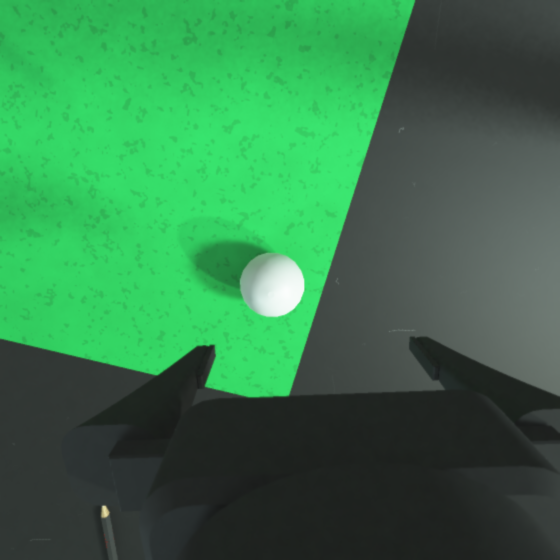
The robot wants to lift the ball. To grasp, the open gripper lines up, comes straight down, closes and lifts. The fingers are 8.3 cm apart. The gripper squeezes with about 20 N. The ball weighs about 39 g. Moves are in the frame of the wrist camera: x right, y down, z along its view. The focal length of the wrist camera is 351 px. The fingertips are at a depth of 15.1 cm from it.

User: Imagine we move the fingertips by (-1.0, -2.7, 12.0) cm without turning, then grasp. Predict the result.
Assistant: It's held firmly, and lifts cleanly.
